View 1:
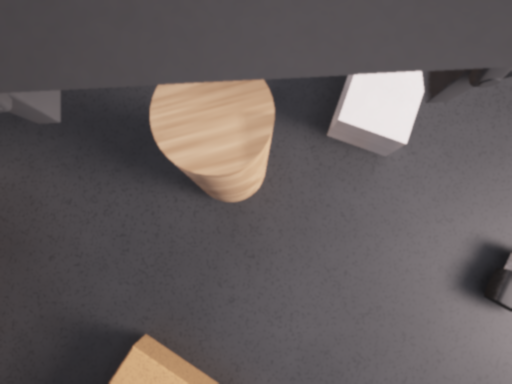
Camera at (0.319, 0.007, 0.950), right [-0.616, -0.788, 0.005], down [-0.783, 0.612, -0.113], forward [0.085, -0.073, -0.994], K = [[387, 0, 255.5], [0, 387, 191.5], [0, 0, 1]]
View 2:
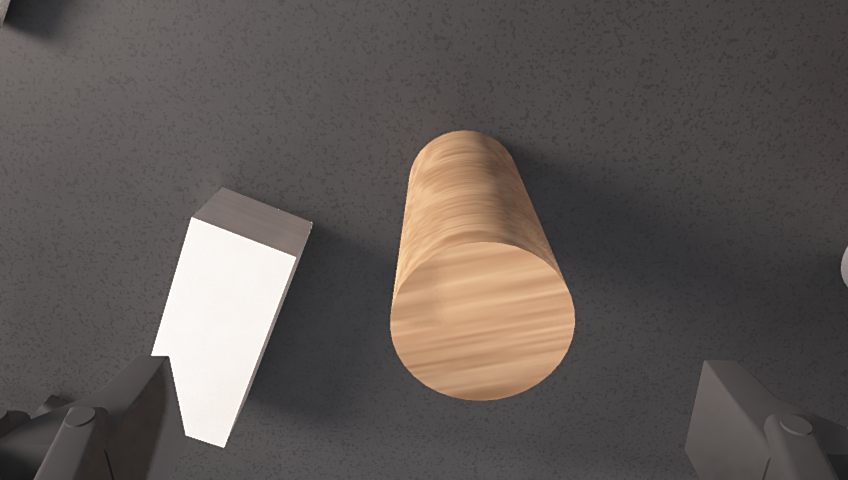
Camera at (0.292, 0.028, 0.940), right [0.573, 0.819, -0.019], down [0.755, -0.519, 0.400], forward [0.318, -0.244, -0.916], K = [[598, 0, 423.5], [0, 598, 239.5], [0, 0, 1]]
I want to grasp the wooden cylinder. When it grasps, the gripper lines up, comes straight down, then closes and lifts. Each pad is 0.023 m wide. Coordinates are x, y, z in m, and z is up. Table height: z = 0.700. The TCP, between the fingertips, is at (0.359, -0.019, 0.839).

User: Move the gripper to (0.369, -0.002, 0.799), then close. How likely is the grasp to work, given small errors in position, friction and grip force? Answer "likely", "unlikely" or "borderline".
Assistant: likely

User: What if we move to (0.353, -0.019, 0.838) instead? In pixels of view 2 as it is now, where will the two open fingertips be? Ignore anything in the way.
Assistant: (159, 379) and (679, 384)

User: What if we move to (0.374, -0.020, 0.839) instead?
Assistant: (223, 446) and (720, 452)
